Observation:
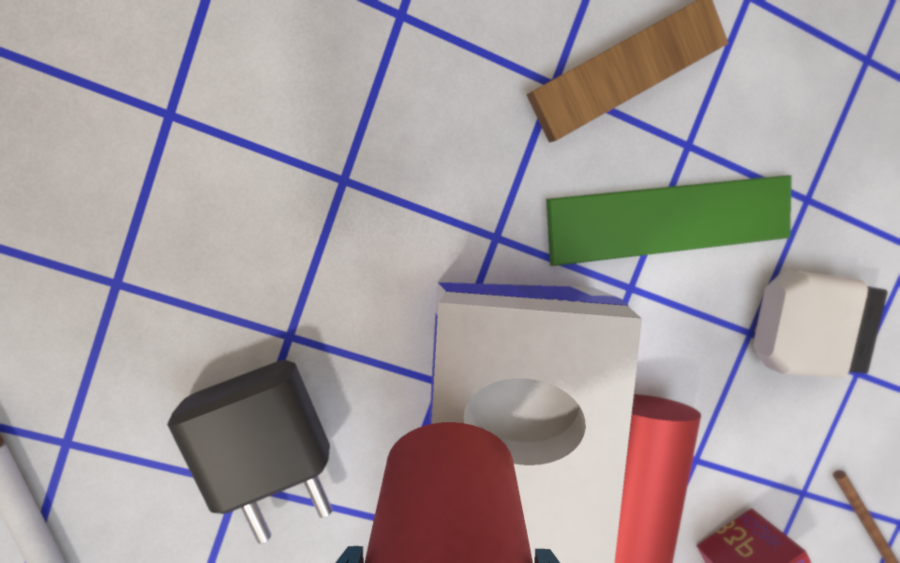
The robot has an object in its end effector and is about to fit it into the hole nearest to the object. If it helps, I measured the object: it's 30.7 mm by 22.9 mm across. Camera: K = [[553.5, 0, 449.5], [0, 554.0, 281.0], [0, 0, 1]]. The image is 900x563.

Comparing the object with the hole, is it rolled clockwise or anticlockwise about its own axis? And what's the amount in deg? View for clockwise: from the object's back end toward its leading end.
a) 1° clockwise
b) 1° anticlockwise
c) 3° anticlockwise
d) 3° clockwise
c
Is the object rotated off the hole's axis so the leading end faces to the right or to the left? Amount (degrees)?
left, 6°
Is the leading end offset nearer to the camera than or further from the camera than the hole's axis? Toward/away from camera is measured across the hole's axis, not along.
further
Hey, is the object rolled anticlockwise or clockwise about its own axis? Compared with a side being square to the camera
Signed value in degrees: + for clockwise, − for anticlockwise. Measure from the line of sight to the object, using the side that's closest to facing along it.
0
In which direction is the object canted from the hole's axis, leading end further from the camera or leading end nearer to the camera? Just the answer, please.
nearer
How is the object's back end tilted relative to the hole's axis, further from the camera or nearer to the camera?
further
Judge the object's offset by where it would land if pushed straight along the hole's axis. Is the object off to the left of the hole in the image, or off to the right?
It's off to the left.
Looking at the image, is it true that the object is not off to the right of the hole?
Yes
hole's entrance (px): (524, 422)
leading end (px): (450, 465)
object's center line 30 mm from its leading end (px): (449, 552)
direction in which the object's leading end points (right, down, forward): [0.01, -0.22, 0.98]
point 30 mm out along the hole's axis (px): (527, 480)
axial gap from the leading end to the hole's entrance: 11 mm
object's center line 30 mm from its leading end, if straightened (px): (432, 540)
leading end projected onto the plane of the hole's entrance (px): (454, 445)
